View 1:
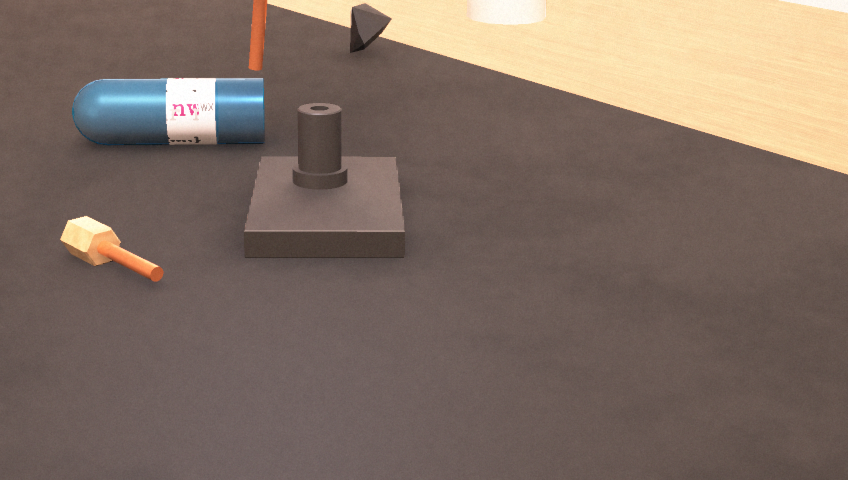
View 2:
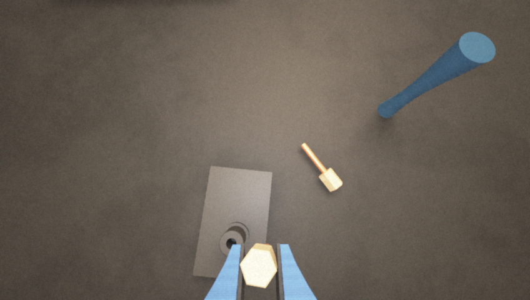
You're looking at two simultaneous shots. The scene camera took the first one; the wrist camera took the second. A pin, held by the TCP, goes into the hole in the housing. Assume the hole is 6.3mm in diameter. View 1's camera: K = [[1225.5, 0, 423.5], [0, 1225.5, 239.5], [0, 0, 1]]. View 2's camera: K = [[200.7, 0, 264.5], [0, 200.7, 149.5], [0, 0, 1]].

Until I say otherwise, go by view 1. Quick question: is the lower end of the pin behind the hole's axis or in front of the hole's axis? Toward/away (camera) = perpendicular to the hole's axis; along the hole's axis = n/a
In front
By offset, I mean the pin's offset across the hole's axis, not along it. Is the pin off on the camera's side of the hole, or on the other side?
the camera's side
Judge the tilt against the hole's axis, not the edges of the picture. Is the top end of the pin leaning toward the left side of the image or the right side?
Right side
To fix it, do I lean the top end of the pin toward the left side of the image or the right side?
Left side
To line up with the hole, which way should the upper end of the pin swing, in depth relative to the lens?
Away from the lens
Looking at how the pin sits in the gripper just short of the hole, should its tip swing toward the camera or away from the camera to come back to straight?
Its tip should swing 5° toward the camera.
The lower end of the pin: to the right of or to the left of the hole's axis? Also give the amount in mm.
21 mm left
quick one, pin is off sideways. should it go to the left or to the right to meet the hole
to the right
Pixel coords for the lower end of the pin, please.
(255,68)
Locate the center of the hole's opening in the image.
(319,108)
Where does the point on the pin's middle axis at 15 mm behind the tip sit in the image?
(258,23)
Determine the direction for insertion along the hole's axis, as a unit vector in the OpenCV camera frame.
[-0.02, 0.93, 0.36]
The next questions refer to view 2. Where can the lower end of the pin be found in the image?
(266,248)
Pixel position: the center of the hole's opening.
(231,243)
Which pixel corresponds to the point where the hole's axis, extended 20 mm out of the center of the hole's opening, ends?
(225,252)
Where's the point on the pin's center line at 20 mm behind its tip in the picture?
(263,255)
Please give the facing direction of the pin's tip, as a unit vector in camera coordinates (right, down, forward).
[0.08, 0.31, 0.95]
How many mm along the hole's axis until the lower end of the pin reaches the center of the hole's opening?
14 mm
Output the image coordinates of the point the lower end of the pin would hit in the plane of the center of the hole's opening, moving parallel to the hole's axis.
(266,242)
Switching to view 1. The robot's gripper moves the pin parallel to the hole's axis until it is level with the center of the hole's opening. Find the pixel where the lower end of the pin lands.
(256,109)
